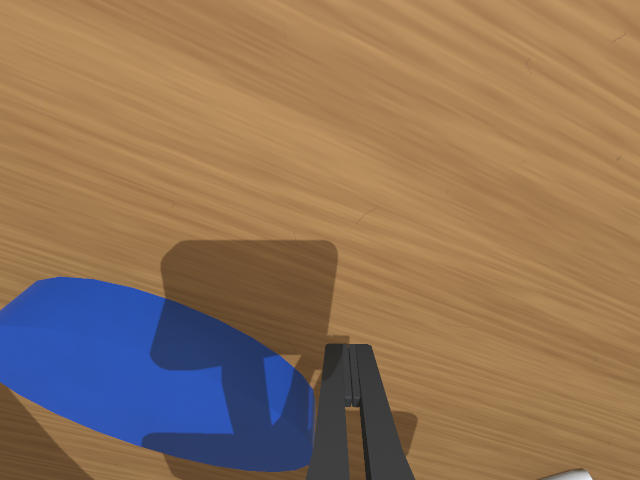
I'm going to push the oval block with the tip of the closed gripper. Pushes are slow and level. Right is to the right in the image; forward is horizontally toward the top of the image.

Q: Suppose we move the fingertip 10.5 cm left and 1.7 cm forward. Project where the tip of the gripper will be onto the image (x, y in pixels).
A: (24, 308)

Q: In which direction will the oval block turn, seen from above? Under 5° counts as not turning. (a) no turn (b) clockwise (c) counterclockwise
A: a
